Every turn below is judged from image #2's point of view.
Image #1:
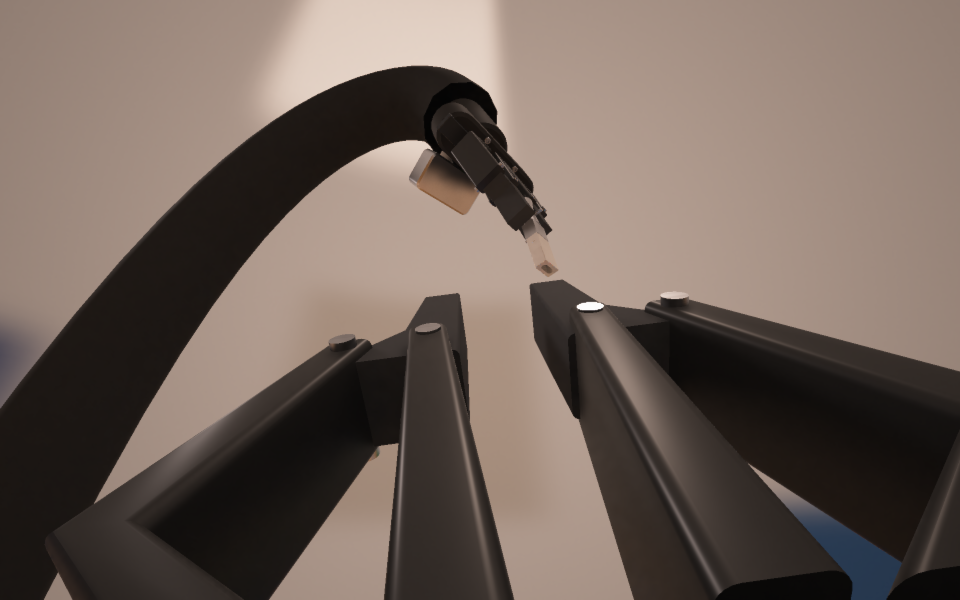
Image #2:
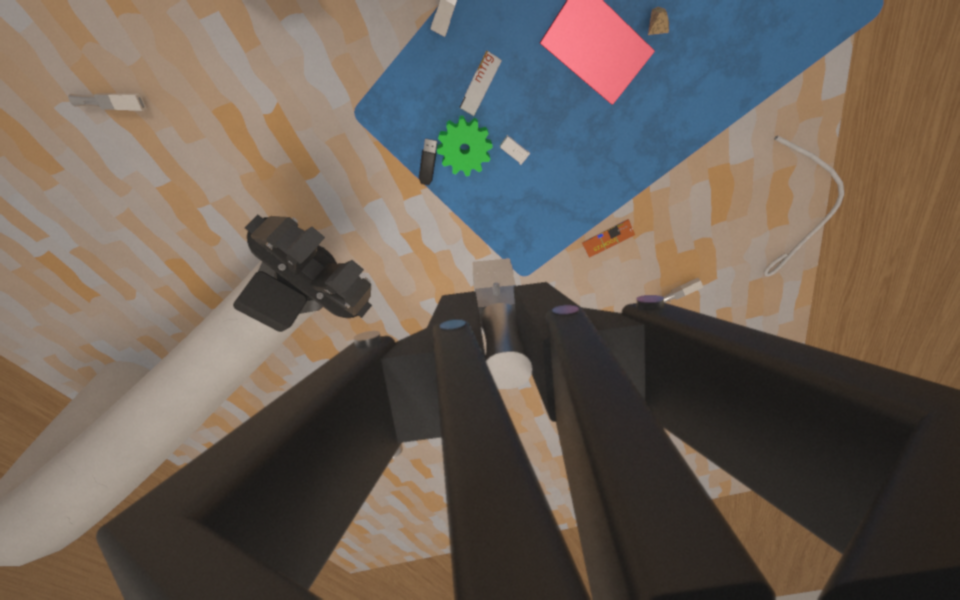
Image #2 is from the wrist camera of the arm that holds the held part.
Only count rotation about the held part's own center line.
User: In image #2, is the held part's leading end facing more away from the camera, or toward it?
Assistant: away
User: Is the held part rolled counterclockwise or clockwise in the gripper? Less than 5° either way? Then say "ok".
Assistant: ok
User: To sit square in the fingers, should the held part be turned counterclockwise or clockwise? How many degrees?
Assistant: 2° counterclockwise
